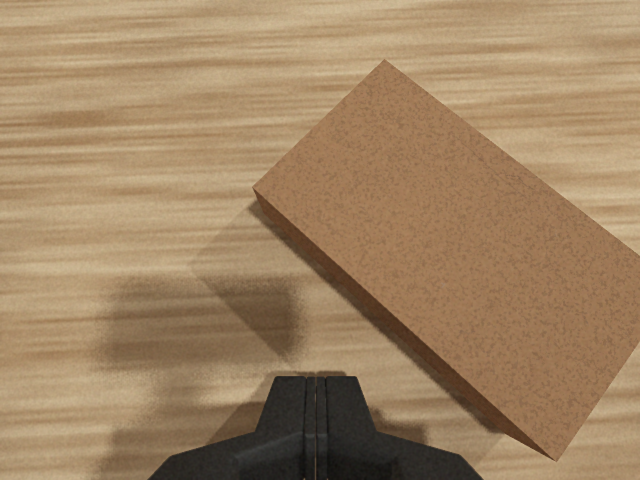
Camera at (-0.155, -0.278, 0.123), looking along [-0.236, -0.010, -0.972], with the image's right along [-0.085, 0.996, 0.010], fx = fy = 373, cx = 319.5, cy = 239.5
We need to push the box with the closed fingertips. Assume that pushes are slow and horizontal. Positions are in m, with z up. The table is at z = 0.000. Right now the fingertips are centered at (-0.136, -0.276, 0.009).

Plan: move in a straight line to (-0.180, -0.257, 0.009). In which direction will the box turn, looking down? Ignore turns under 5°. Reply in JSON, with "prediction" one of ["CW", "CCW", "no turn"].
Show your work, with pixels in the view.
The push goes from (315, 397) to (388, 254).
In the view, it goes mostly up.
The center of mass is at (444, 244). Projected to the push's height, it's at (440, 247).
The push's line passes left of the center of mass.
Pushing up, left of the center of mass, turns it clockwise.
Answer: {"prediction": "CW"}

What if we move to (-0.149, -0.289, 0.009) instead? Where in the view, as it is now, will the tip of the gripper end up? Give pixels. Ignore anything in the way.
(277, 347)

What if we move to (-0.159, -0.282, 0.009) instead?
(303, 314)

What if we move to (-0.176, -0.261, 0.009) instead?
(375, 265)

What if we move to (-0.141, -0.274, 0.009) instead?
(325, 381)

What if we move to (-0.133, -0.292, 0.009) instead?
(258, 404)
